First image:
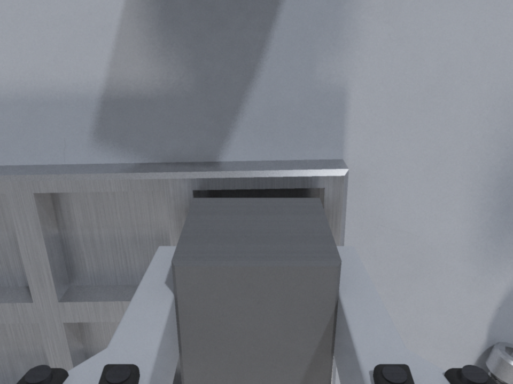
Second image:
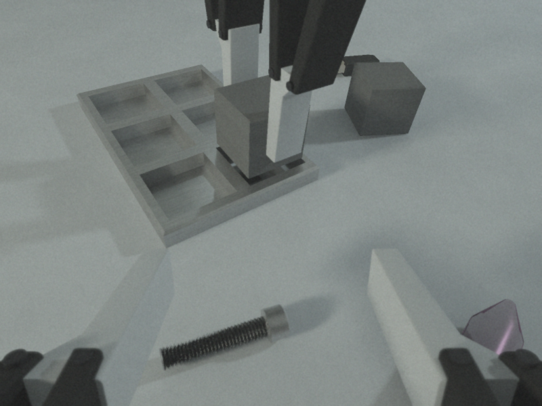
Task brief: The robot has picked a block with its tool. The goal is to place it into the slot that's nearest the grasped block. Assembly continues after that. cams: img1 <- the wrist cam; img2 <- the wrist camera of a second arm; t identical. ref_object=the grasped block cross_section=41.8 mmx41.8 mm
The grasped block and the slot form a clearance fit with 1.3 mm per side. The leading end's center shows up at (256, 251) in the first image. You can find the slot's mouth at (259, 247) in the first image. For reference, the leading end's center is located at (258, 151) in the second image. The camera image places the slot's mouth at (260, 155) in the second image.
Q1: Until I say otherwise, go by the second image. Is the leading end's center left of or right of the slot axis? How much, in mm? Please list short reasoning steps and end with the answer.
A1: Leading end at (258, 151), slot at (260, 155)
Gap along the axis ≈ 2.5 mm
Pushed straight in, it lands at (258, 154)
Its miss has a component of 1.5 px left
Scale that way ≈ 1.47 px/mm
Offset = 1.5 / 1.47 = 1.0 mm
Final answer: left, 1.0 mm
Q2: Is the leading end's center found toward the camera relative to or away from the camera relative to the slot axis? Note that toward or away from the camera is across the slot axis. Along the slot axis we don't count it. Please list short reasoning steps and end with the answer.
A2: The second image: leading end at (258, 151), slot at (260, 155)
The first image: leading end at (256, 251), slot at (259, 247)
Let g be the gap along the axis, d the offset away from the second image's camera, and s the offset to the right in the second image
s ≈ -1.0 mm
In the second image it looks 2.4 mm out along the axis: 0.78 g + 0.62 d = 2.4
In the first image it looks 1.6 mm out along the axis: 0.49 g - 0.5 d - 0.72 s = 1.6
Solving: g = 2.5 mm, d = 0.7 mm
Final answer: away
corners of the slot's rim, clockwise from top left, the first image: (192, 190), (324, 187), (320, 298), (201, 300)
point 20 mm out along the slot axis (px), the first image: (260, 278)
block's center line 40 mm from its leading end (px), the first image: (256, 327)
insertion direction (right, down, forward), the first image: [0.00, -0.38, 0.93]
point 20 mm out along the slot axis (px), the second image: (261, 130)
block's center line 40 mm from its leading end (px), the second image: (261, 98)
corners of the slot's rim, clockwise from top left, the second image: (215, 147), (268, 129), (305, 162), (250, 185)
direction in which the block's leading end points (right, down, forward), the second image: [-0.06, 0.69, 0.72]
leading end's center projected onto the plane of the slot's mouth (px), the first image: (256, 248)
